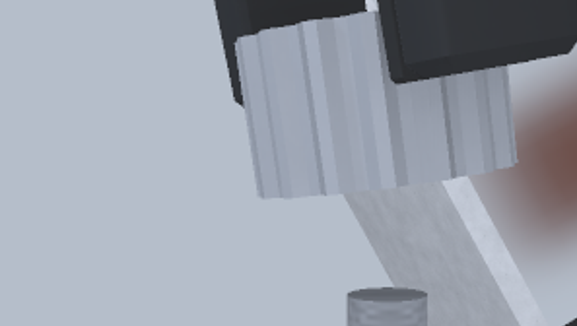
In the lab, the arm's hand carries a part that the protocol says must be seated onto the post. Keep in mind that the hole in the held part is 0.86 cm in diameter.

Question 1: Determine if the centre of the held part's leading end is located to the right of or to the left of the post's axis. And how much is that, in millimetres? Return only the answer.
0.0 mm
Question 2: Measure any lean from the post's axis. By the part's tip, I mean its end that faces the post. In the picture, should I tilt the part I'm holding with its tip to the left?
Yes
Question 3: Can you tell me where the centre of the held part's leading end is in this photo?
x=387, y=179
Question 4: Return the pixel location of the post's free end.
x=387, y=294
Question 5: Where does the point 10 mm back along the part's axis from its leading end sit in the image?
x=374, y=77
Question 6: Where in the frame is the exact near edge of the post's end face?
x=387, y=301
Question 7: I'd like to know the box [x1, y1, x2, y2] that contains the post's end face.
[347, 287, 427, 301]
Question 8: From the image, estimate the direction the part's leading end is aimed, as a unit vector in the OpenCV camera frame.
[0.13, 0.97, 0.18]
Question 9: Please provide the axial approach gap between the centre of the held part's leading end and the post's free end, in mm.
11.7
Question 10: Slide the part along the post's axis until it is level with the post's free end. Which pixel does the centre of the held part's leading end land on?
x=387, y=294
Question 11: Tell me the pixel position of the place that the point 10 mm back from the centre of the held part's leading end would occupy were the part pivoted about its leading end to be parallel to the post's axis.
x=387, y=76
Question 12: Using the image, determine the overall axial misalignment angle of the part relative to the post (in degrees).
7
